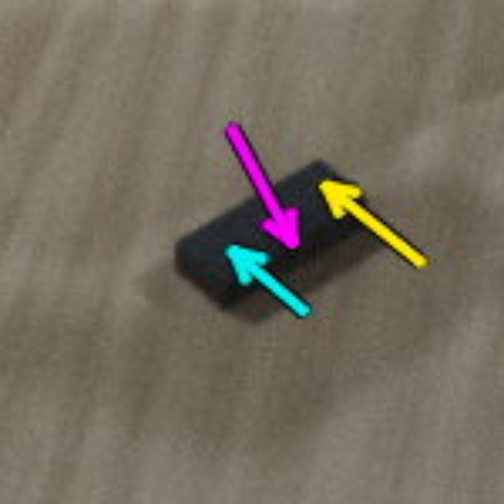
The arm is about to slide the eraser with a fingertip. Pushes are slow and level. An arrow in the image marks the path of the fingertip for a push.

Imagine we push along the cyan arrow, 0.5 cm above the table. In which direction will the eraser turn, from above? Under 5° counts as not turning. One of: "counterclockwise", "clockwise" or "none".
clockwise
